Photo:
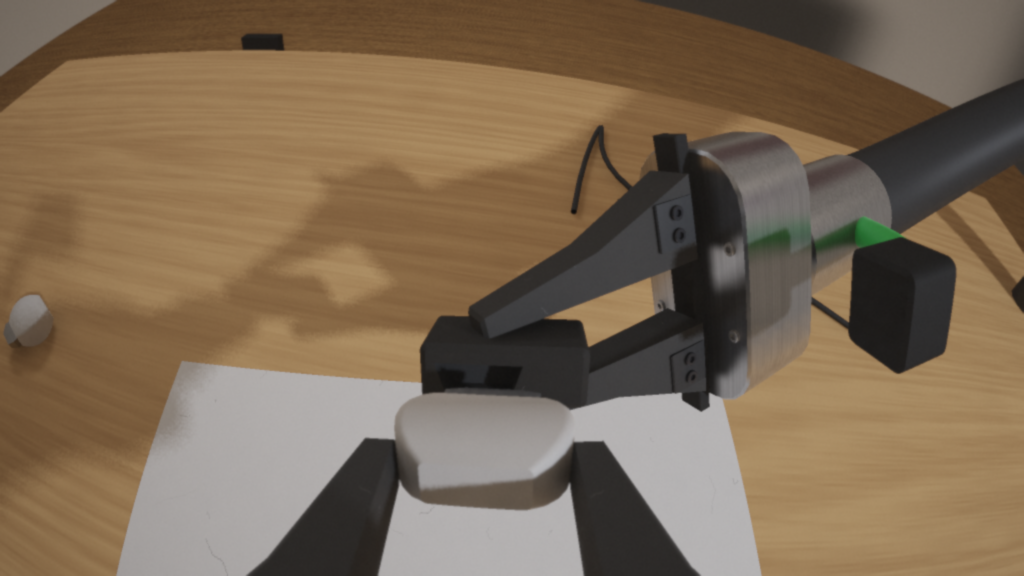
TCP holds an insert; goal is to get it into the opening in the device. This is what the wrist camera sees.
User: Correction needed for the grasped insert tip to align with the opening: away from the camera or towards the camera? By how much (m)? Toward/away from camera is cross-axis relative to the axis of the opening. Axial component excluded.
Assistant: Towards, 0.0006 m
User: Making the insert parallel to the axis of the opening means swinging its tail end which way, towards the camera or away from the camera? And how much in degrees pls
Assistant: Away, 1 degree
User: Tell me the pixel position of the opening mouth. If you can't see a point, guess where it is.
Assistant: (478,380)
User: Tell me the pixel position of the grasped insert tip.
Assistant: (494,398)
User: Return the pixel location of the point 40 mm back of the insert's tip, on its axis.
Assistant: (477,480)
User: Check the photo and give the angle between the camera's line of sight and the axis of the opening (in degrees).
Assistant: 26 degrees
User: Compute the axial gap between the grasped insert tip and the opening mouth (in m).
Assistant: 0.0078 m
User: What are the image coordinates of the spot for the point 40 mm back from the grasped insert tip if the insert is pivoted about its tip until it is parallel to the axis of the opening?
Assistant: (479,481)
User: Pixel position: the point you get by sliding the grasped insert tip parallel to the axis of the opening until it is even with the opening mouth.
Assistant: (497,386)
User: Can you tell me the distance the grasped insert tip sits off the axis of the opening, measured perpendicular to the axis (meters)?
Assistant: 0.0058 m
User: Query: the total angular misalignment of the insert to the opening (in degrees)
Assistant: 1 degree
